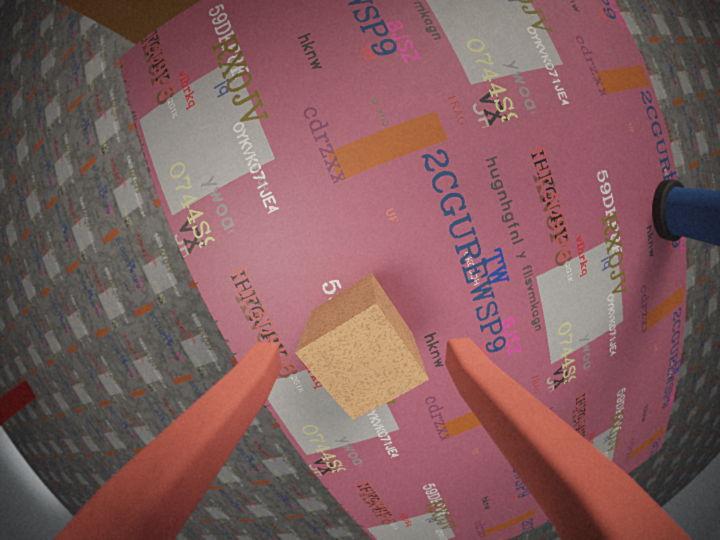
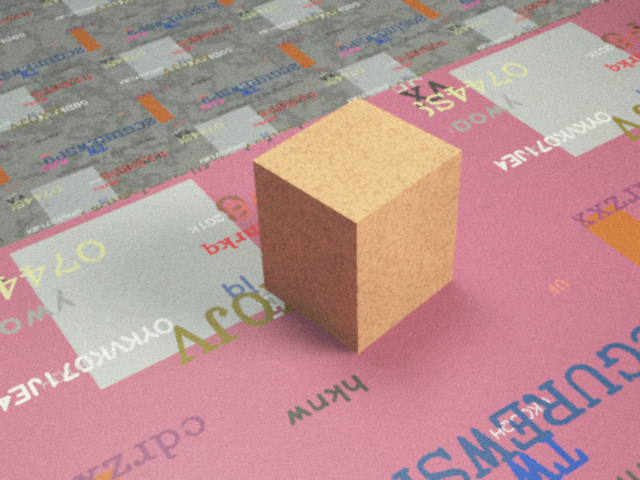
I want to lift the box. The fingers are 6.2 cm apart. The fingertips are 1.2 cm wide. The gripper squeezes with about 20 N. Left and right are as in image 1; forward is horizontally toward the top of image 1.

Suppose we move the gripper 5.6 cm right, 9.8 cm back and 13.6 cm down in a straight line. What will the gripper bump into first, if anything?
The box
